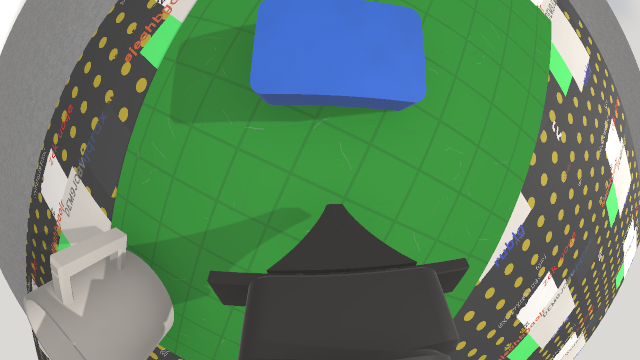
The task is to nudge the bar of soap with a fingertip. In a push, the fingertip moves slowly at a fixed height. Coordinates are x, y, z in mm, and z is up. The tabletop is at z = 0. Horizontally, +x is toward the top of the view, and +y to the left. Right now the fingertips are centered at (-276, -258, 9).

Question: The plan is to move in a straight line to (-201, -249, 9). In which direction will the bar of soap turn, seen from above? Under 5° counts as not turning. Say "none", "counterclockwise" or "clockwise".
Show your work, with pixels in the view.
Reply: The push goes from (334, 208) to (317, 75).
In the view, it goes mostly up.
The center of mass is at (339, 52).
The push's line passes left of the center of mass.
Pushing up, left of the center of mass, turns it clockwise.
Answer: clockwise
